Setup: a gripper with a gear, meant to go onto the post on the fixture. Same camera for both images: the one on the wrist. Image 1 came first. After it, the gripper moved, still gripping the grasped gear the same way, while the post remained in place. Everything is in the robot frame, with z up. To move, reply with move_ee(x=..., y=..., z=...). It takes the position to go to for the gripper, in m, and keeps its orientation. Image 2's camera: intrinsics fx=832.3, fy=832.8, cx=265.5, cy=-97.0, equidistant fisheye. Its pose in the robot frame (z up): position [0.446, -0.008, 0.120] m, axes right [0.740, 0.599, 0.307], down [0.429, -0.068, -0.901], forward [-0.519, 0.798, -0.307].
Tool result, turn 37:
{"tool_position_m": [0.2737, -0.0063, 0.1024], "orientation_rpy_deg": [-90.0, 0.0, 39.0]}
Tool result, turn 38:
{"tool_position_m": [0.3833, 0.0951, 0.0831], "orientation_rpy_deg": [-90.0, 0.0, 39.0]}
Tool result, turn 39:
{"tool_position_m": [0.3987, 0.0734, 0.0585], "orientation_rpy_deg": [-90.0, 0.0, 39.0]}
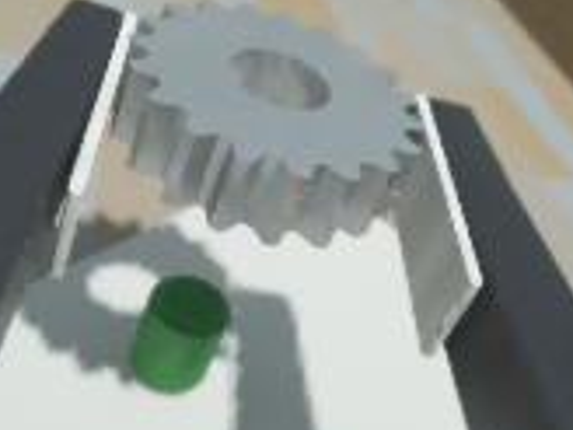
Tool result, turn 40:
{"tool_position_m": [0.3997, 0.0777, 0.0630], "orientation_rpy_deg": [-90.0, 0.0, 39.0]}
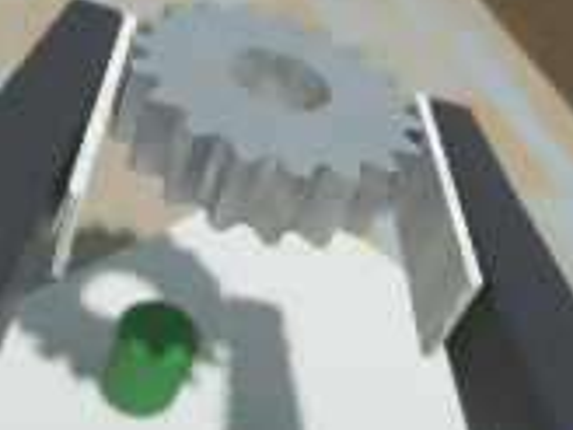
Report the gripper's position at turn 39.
[0.3987, 0.0734, 0.0585]

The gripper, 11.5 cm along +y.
move_ee(x=0.3997, y=0.1927, z=0.0630)
